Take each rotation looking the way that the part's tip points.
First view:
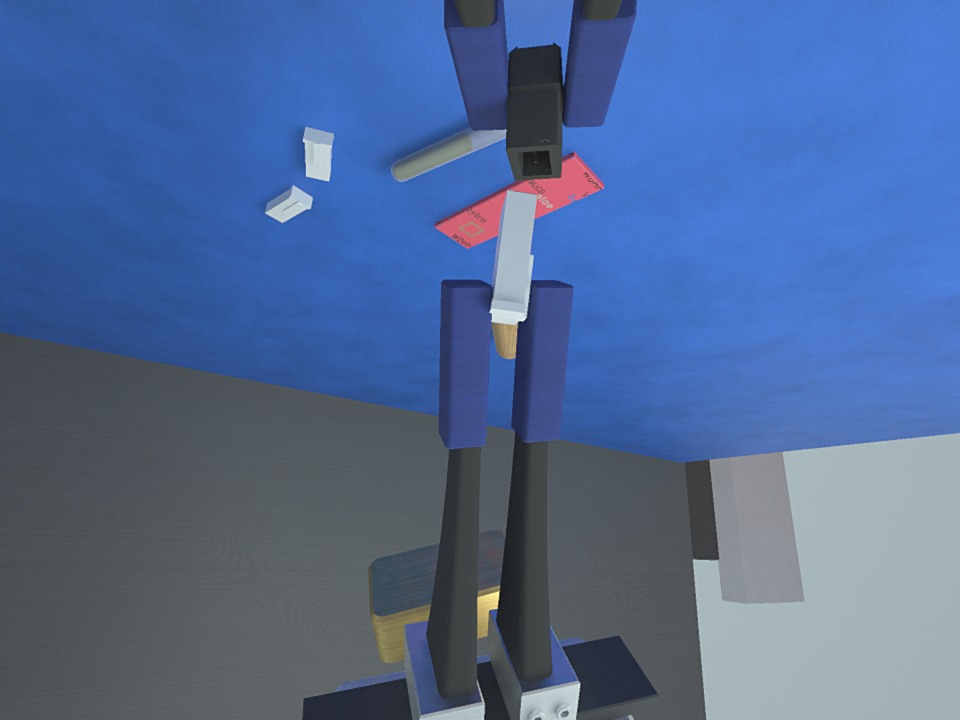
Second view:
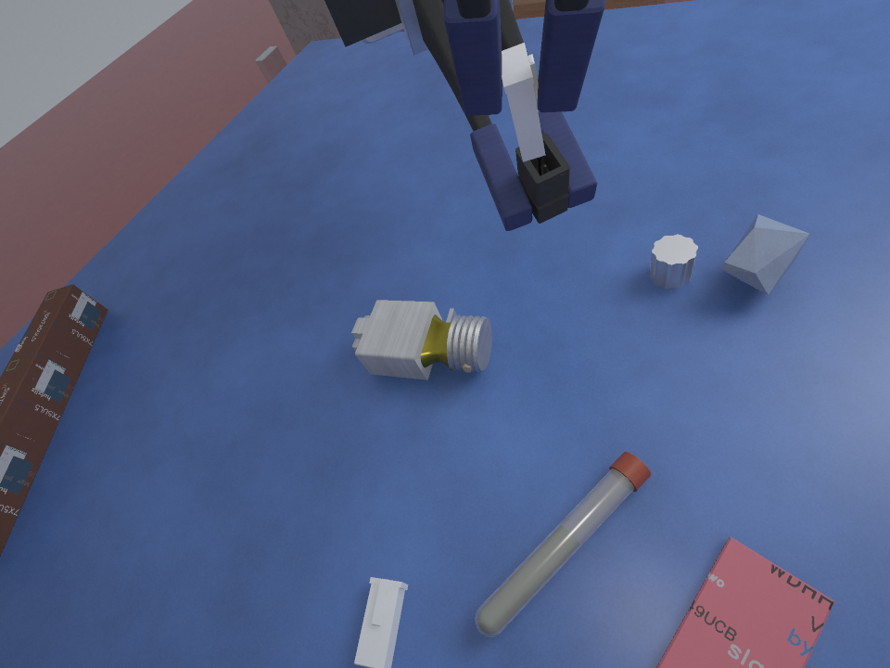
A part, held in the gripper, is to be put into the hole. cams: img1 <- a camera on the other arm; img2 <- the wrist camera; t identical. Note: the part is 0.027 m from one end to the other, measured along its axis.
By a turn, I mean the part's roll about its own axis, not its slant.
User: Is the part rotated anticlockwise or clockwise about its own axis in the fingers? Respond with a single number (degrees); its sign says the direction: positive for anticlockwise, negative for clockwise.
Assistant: 10
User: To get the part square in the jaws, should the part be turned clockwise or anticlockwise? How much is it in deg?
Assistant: clockwise, 10°
